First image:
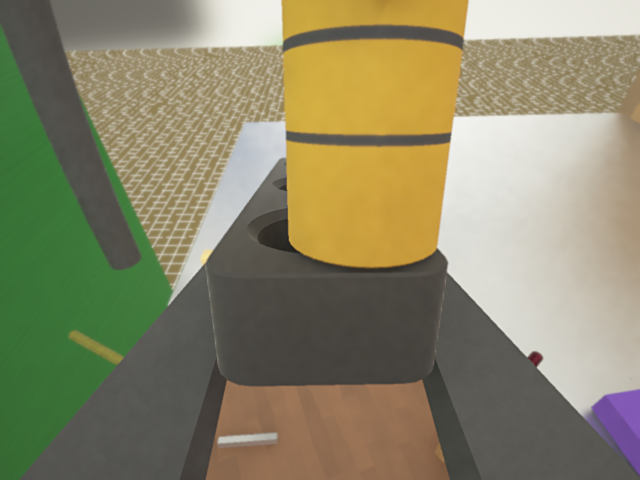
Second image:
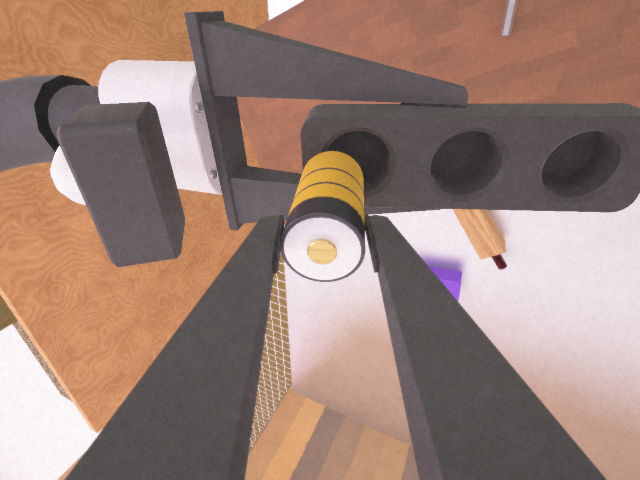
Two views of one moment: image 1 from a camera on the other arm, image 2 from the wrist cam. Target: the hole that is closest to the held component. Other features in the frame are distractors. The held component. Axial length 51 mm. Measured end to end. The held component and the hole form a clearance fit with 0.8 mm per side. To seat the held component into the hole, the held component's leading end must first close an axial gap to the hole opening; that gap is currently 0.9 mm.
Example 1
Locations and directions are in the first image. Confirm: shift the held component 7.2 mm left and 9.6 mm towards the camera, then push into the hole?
No. That move goes the wrong way. Move the held component 7.2 mm left and 9.6 mm away from the camera. Then push it straight in.
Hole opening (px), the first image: (324, 224)
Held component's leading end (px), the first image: (361, 237)
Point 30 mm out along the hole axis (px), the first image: (325, 64)
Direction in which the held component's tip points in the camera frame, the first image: [0.00, 0.94, 0.34]
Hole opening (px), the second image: (357, 165)
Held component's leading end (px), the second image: (332, 180)
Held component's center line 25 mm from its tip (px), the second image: (328, 209)
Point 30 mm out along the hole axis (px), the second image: (357, 200)
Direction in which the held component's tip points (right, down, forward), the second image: [0.09, -0.56, 0.82]
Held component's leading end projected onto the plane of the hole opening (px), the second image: (332, 179)
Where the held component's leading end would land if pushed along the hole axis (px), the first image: (361, 242)
